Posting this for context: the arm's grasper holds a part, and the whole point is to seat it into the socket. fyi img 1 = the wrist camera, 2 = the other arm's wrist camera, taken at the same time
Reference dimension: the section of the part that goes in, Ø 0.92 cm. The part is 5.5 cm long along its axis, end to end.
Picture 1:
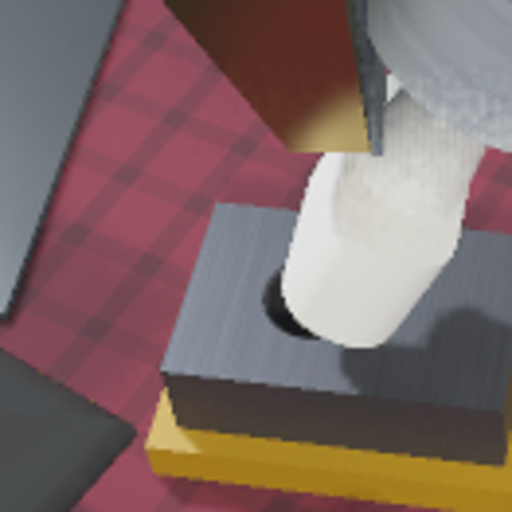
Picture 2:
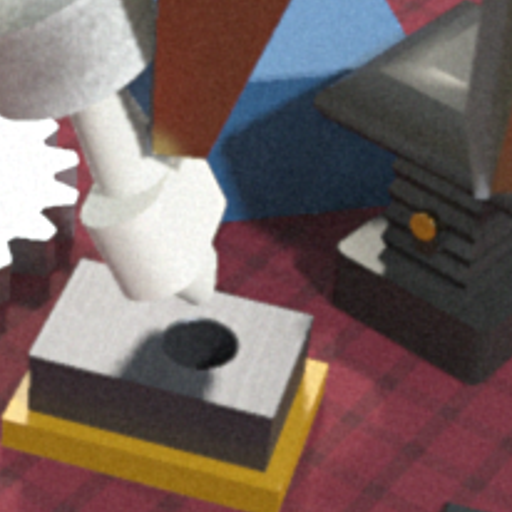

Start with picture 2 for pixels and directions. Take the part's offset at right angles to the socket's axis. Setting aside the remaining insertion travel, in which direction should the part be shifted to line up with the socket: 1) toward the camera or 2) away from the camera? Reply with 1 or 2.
1
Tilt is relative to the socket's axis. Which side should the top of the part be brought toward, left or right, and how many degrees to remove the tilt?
Right, 27.4°
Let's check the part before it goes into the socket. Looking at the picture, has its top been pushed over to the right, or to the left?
Left
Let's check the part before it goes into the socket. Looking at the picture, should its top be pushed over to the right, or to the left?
Right
